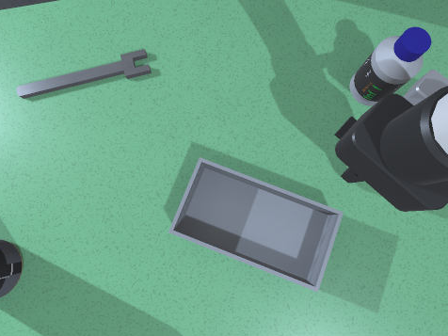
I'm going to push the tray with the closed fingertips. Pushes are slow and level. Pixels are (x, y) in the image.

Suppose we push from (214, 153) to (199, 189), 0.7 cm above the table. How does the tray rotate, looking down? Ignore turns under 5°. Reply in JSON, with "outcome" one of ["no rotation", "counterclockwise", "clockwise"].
{"outcome": "counterclockwise"}

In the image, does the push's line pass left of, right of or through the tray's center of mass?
Left of it

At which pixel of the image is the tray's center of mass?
(254, 222)

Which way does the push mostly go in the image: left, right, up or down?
down
